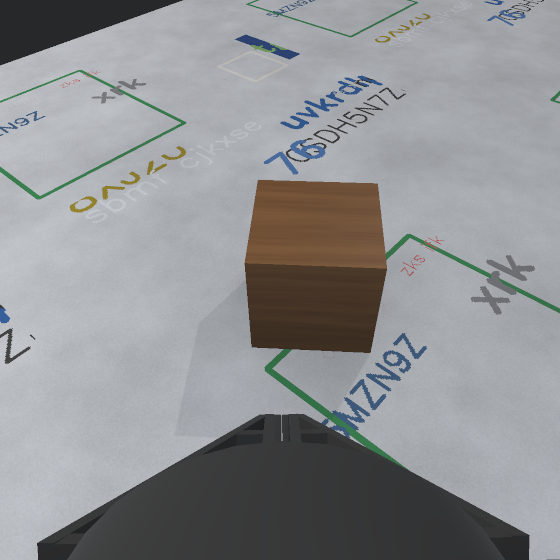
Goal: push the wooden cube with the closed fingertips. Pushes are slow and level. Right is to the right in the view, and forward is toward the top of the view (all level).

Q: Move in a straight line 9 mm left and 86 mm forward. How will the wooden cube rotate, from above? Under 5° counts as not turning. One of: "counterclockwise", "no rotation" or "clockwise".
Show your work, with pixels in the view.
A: The push goes from (281, 438) to (257, 233).
In the view, it goes mostly up.
The center of mass is at (314, 266). Projected to the push's height, it's at (315, 231).
The push's line passes left of the center of mass.
Pushing up, left of the center of mass, turns it clockwise.
Answer: clockwise

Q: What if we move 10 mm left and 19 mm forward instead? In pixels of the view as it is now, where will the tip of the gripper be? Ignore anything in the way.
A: (248, 378)

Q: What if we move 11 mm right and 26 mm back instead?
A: (325, 535)
